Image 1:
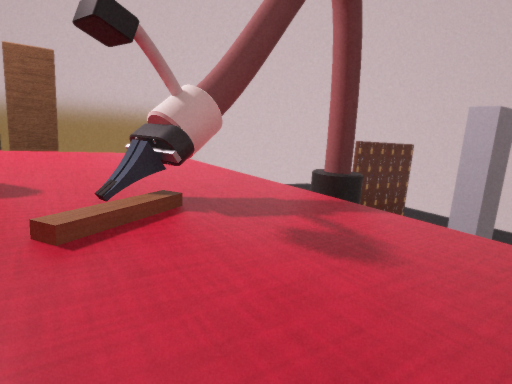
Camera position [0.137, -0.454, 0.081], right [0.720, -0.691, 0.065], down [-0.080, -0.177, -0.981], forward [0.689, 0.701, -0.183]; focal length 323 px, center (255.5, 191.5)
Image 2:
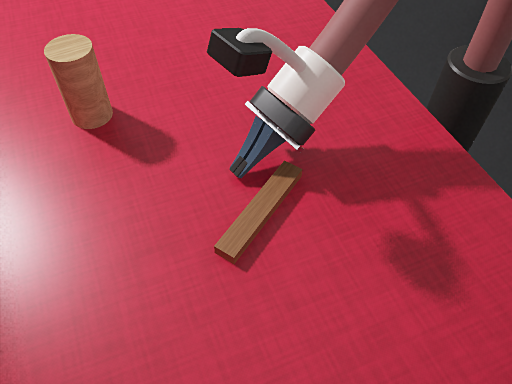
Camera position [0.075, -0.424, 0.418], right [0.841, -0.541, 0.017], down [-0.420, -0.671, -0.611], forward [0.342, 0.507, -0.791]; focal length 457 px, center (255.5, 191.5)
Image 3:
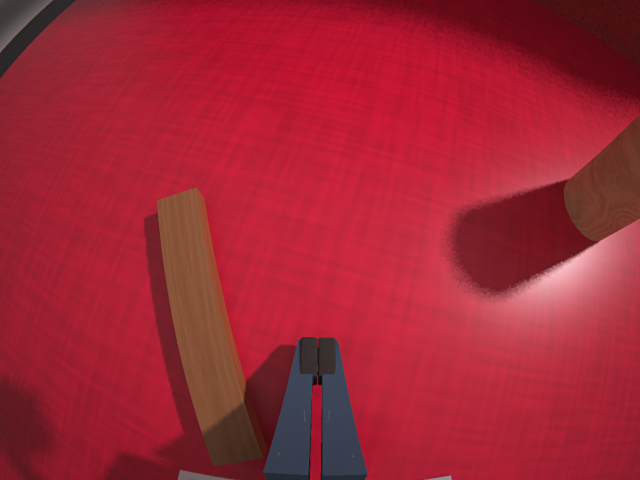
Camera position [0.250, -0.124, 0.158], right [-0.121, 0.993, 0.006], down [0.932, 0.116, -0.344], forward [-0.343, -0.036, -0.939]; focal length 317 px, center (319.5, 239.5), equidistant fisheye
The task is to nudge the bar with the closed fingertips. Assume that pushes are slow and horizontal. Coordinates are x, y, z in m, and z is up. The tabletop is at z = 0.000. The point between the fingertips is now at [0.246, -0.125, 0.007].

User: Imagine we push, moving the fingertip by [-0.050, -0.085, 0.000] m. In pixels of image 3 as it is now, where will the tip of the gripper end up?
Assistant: [177, 224]

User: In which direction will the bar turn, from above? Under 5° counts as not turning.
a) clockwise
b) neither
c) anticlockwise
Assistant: c
